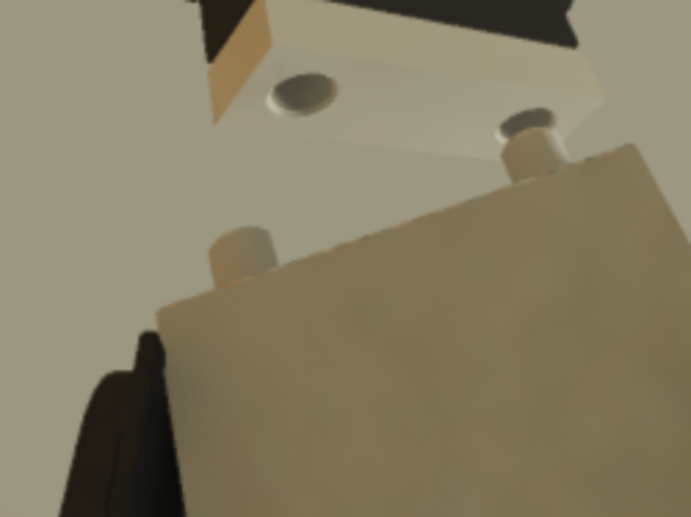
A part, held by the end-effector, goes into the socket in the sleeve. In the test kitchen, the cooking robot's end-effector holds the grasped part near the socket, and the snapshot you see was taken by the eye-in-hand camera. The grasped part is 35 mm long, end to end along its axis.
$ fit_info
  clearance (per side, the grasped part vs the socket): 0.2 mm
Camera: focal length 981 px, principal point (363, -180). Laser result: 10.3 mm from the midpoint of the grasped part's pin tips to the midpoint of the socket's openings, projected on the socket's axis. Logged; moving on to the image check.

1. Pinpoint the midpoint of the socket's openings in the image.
(422, 112)

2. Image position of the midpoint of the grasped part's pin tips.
(386, 188)

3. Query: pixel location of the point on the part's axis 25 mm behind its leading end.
(483, 470)

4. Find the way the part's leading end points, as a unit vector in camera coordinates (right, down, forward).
[-0.30, -0.67, 0.68]

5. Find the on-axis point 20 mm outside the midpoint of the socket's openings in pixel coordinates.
(476, 291)

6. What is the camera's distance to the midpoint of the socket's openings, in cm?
11.4 cm

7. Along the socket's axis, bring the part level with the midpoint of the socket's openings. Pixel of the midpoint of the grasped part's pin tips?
(363, 100)

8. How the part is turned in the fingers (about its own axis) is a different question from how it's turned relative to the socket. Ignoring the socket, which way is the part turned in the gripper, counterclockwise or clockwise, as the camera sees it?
It's turned clockwise in the gripper.

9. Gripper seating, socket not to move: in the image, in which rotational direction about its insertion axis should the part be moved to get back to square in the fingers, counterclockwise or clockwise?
Counterclockwise

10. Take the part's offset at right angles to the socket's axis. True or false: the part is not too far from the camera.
True

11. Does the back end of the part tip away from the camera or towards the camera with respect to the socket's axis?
Away

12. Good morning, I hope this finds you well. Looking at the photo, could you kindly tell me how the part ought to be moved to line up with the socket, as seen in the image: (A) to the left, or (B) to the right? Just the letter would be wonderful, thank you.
B

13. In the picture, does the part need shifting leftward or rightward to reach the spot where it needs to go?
It needs shifting rightward.

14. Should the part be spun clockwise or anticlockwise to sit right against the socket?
clockwise
